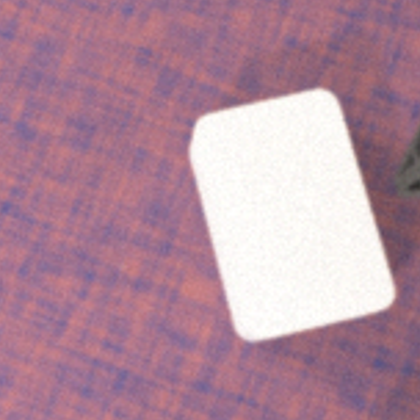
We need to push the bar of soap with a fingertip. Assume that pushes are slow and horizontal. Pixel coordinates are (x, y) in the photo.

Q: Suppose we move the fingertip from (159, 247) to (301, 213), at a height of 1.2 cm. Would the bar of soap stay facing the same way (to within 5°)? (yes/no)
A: yes
